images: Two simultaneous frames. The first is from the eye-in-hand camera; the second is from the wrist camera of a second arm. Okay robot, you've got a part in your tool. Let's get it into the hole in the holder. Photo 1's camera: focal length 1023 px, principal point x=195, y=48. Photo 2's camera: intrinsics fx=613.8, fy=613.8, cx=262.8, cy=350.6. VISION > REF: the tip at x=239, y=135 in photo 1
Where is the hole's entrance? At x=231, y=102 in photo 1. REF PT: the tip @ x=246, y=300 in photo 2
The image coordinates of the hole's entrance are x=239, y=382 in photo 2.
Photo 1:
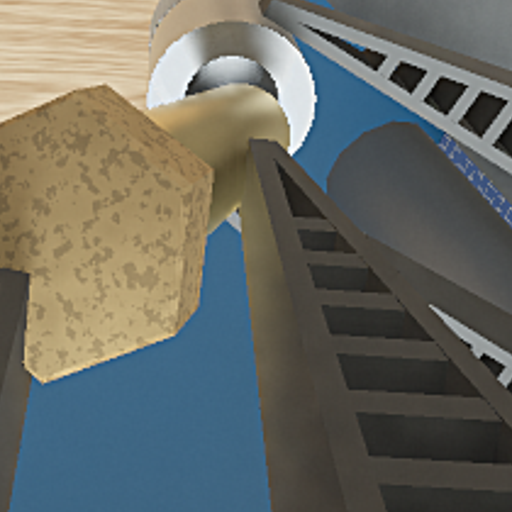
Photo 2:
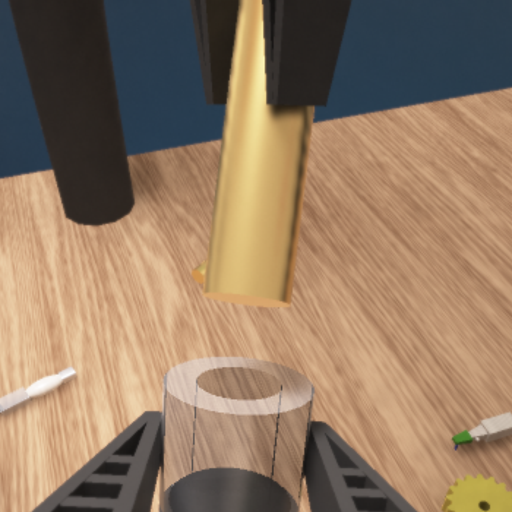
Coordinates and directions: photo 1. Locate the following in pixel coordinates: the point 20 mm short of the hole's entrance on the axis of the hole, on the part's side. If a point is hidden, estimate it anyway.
x=241, y=150

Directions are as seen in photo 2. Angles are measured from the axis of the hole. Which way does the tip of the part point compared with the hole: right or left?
Left

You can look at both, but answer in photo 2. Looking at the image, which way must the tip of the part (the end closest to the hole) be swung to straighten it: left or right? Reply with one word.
right

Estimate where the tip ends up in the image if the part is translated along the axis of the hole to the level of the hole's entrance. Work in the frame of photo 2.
x=239, y=382

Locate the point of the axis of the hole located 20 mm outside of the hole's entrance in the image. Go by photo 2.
x=248, y=266

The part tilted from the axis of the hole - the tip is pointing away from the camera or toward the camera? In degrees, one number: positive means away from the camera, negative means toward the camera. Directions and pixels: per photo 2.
-21

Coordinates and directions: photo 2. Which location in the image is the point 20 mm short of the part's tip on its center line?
x=261, y=179

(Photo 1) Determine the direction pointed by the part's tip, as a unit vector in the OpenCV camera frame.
[0.23, -0.03, 0.97]

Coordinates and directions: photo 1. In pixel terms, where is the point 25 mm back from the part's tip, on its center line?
x=197, y=159

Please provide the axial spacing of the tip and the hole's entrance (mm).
14.5 mm

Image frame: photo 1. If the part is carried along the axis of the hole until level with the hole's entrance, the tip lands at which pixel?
x=231, y=102
